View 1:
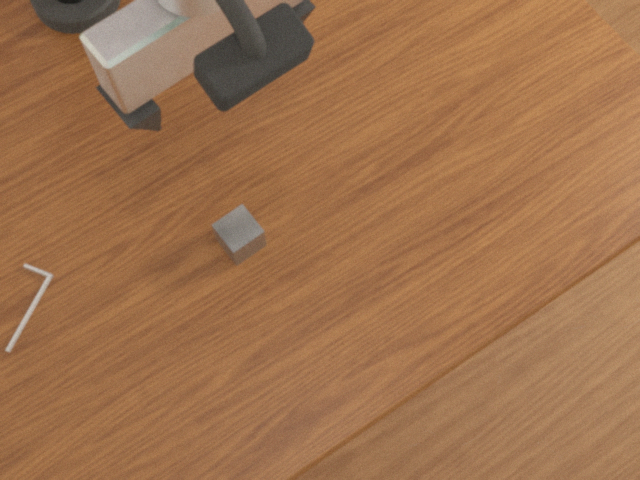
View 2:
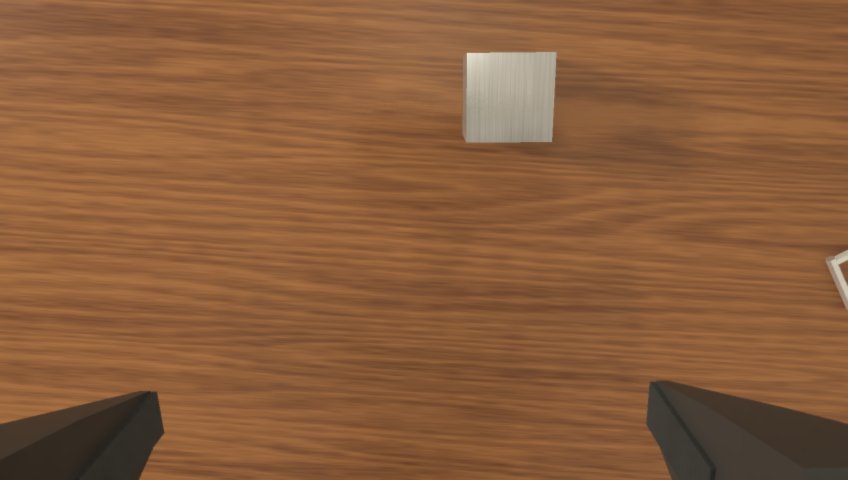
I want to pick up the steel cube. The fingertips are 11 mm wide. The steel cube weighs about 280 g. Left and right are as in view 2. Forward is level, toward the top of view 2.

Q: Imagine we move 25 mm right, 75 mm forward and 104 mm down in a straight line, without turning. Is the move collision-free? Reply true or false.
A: true
